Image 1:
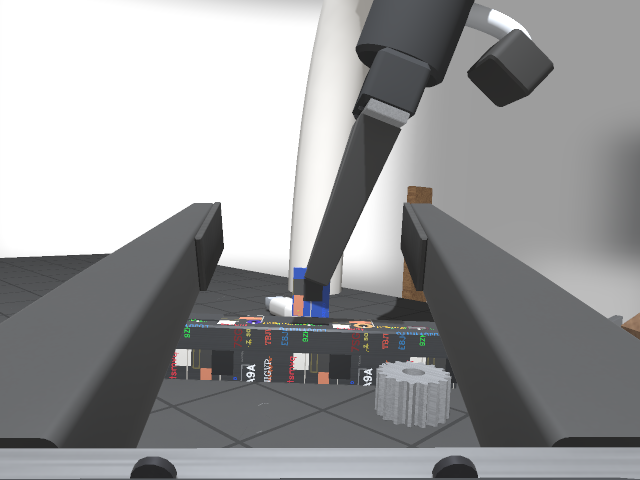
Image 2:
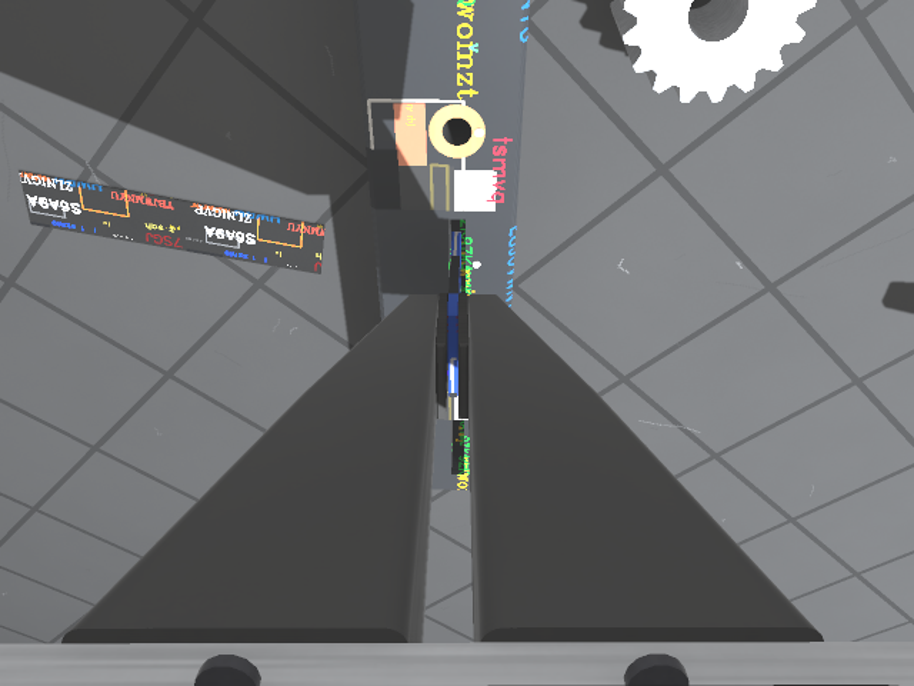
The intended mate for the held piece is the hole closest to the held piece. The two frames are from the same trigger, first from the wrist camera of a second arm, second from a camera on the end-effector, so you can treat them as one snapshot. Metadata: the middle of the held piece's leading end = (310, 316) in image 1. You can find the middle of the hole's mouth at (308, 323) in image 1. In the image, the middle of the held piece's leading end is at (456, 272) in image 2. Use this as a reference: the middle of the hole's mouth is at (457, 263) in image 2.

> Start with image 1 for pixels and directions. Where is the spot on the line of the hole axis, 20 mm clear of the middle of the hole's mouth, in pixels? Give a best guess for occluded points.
(310, 293)
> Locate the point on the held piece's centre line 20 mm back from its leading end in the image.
(311, 286)
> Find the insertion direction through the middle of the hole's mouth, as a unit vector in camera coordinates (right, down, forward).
[-0.04, 1.00, 0.07]
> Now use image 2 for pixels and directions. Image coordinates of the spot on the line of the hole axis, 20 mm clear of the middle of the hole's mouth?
(454, 312)
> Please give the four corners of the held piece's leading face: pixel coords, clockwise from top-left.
(452, 230), (461, 230), (460, 309), (452, 309)
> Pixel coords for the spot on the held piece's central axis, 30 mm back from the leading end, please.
(452, 352)
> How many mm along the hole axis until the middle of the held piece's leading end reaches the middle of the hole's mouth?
4.6 mm
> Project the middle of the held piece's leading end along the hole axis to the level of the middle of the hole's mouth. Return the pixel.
(457, 261)
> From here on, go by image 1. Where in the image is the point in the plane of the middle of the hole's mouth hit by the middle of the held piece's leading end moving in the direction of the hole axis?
(310, 323)
